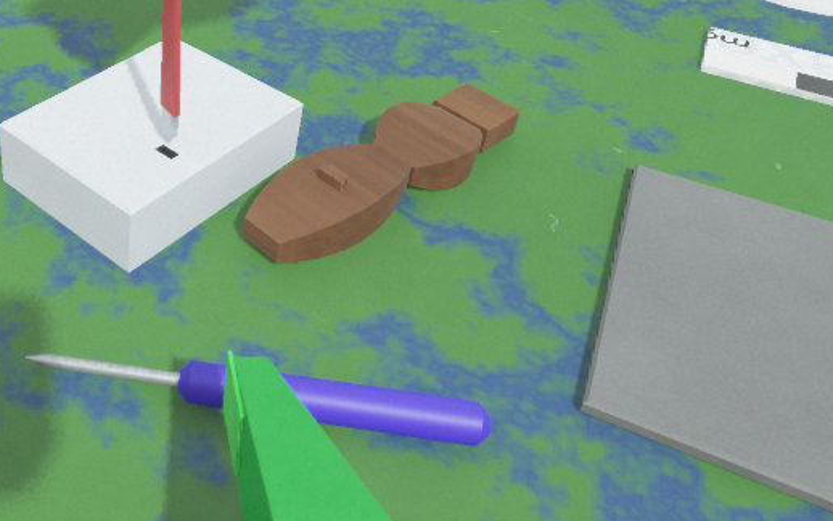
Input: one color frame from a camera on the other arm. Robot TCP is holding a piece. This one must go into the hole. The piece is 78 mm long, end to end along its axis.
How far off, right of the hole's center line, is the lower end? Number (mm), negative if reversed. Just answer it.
+0.3
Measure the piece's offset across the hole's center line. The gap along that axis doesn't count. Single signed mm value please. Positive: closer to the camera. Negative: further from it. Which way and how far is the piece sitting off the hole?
-1.7
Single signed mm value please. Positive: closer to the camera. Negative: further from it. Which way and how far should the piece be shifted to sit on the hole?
1.7
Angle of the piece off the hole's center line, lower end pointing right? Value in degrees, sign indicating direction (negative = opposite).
+2
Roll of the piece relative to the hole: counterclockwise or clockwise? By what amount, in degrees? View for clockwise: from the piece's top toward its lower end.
Hard to tell from this view: somewhere between 38° clockwise and 5° clockwise. A closer look or another angle would help.
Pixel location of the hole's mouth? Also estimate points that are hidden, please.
(167, 151)
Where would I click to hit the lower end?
(169, 132)
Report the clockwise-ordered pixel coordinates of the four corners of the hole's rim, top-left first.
(155, 149), (162, 144), (178, 154), (171, 159)
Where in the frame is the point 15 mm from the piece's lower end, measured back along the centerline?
(170, 73)
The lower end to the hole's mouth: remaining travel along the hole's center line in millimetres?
3.8 mm
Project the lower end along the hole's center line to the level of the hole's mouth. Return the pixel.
(168, 147)
